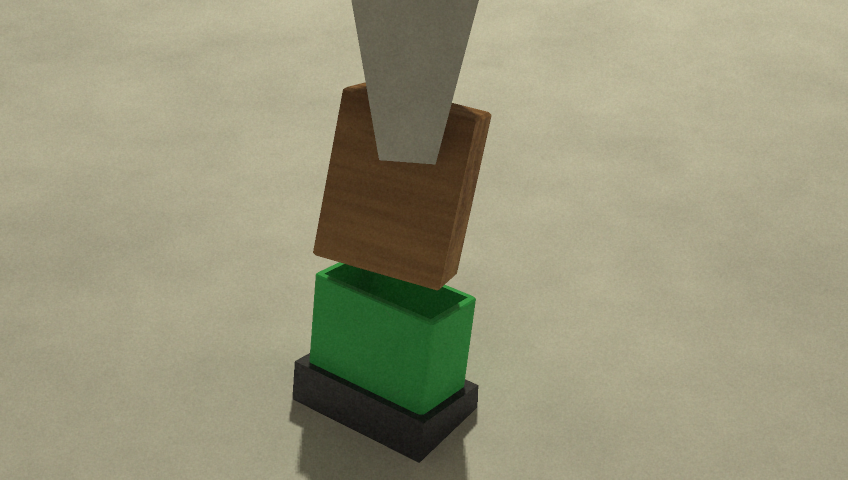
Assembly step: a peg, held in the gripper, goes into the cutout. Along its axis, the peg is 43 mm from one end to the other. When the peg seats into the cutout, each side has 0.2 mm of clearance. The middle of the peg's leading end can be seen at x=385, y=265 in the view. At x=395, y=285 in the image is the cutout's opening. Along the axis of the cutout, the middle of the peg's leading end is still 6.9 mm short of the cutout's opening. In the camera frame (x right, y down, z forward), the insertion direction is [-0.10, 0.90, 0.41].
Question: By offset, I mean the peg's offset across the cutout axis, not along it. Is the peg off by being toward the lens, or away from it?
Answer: Toward the lens, 3.4 mm.
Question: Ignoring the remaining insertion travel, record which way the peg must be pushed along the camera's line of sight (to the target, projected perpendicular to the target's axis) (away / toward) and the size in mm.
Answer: Away, 3.4 mm
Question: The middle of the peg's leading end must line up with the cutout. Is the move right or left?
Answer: right
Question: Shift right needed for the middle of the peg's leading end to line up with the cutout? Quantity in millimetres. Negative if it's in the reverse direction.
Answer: 3.1
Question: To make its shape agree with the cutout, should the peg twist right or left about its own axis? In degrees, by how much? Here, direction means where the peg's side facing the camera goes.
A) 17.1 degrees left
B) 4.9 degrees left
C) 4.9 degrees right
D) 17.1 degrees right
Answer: A
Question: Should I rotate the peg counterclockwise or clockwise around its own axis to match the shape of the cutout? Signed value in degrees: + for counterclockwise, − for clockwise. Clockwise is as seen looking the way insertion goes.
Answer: -17.1
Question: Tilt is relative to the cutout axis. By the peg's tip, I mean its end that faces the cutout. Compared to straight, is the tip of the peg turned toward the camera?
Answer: Yes
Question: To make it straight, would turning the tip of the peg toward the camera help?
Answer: No
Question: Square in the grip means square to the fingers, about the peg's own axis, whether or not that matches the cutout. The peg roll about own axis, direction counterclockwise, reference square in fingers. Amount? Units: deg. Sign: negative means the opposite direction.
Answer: -16.3
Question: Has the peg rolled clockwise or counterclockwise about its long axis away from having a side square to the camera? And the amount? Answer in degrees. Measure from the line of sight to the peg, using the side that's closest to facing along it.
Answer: 15.3 degrees clockwise
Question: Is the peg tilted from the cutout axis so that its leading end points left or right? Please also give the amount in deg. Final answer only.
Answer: 5.4 degrees left
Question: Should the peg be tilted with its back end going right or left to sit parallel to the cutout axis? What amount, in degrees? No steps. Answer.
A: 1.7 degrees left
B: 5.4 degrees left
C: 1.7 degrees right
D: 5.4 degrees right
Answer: B
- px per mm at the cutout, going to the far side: 1.7
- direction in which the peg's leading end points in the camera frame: [-0.20, 0.94, 0.27]
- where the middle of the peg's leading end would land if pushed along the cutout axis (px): x=382, y=290
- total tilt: 10.3 degrees
